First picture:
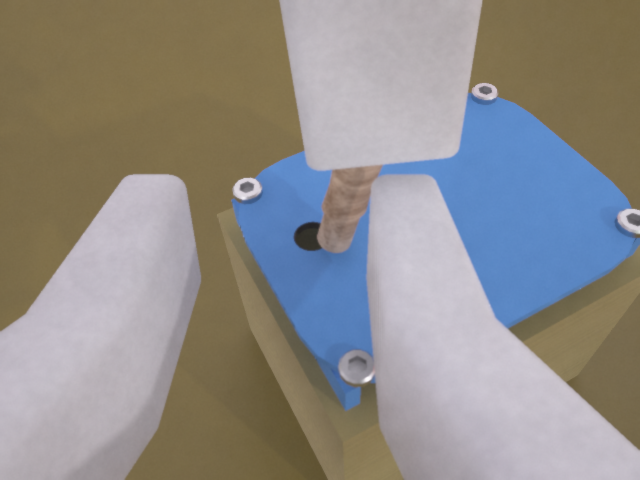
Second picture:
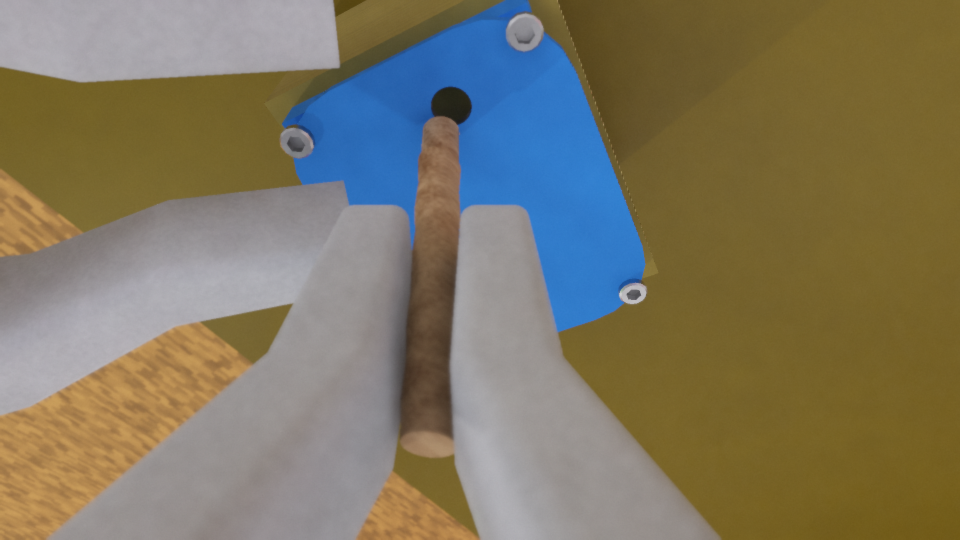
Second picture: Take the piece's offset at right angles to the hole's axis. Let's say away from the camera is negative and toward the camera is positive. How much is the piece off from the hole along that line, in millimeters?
-4.6 mm
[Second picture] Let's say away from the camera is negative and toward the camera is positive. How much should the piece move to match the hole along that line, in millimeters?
+4.6 mm
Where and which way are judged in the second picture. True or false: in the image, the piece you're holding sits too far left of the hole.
True
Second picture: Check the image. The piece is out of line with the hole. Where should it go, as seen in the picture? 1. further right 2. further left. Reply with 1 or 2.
1
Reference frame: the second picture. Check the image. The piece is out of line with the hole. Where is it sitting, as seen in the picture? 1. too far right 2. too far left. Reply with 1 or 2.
2
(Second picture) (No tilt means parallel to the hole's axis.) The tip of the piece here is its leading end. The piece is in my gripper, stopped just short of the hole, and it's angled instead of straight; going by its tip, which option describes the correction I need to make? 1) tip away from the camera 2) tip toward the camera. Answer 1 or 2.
1
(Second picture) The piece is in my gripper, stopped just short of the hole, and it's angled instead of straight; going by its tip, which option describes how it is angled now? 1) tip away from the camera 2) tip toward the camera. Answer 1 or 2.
2
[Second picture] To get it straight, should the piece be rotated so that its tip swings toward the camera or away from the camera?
Away from the camera
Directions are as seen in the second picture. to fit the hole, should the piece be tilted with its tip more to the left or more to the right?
right
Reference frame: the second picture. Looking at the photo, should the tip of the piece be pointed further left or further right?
It should be pointed further right.
